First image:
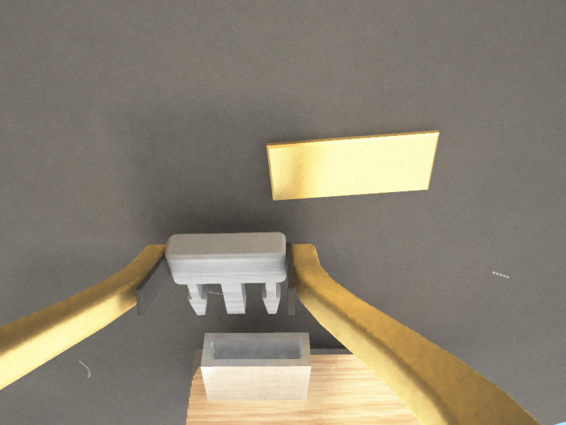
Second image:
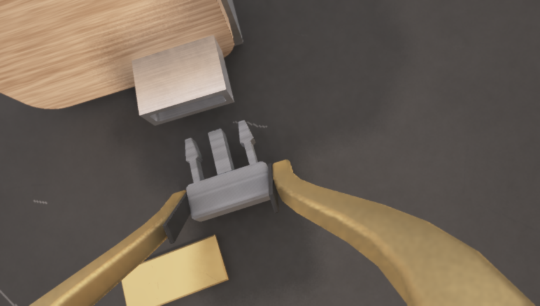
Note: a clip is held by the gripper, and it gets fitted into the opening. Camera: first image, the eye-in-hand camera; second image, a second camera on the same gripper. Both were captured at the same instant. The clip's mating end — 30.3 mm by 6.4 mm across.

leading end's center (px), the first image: [237, 306]
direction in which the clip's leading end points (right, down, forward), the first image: [0.02, 0.67, 0.74]
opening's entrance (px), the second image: [188, 108]
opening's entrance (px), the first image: [256, 349]
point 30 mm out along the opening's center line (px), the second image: [201, 177]

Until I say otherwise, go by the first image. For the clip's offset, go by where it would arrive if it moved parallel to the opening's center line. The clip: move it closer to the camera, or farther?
Closer

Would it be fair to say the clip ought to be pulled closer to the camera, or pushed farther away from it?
pulled
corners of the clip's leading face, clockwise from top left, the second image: [184, 139], [244, 119], [247, 125], [190, 144]

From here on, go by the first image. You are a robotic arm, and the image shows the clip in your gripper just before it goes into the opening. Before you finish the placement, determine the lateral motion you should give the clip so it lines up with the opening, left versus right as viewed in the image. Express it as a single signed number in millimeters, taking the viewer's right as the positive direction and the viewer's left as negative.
+5.9 mm

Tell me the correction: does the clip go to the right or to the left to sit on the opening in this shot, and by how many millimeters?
To the right, 5.9 millimeters
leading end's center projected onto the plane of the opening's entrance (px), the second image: [212, 113]
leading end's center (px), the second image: [216, 132]

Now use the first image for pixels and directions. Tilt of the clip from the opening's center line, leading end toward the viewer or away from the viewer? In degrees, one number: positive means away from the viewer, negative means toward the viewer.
4

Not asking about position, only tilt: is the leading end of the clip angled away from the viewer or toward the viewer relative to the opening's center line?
away
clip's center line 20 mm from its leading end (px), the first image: [231, 272]
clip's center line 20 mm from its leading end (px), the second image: [226, 174]
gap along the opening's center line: 0.0094 m

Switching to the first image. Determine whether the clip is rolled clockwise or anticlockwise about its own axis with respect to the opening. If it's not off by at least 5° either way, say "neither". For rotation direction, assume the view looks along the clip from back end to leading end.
neither

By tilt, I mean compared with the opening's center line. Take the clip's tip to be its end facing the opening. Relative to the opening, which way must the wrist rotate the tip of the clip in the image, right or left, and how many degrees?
Left, 3 degrees

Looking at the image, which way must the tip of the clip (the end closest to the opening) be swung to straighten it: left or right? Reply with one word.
left
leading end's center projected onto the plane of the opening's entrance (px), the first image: [238, 321]
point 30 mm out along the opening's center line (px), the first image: [255, 296]

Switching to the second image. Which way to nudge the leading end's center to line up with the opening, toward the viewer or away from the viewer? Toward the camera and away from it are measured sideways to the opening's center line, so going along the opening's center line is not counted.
toward

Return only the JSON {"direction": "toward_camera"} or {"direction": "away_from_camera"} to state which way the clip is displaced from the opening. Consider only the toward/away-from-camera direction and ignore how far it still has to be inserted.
{"direction": "away_from_camera"}
